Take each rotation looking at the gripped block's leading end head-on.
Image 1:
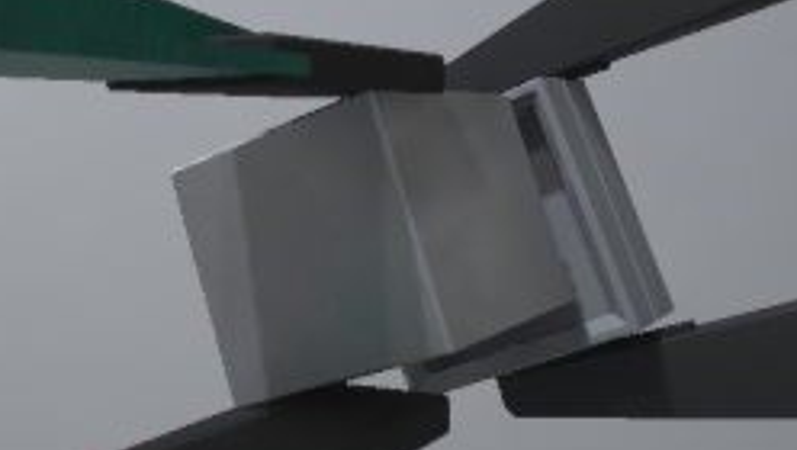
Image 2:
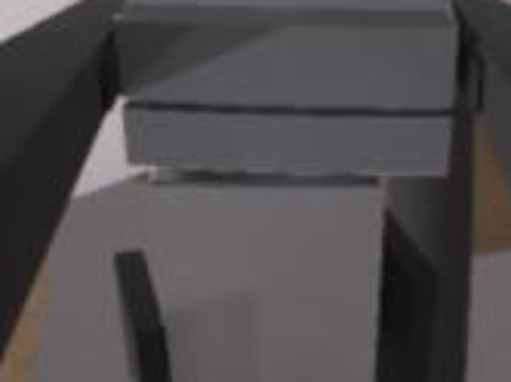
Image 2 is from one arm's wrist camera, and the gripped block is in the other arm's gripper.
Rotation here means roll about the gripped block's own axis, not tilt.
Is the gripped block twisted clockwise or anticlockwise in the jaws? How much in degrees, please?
clockwise, 18 degrees
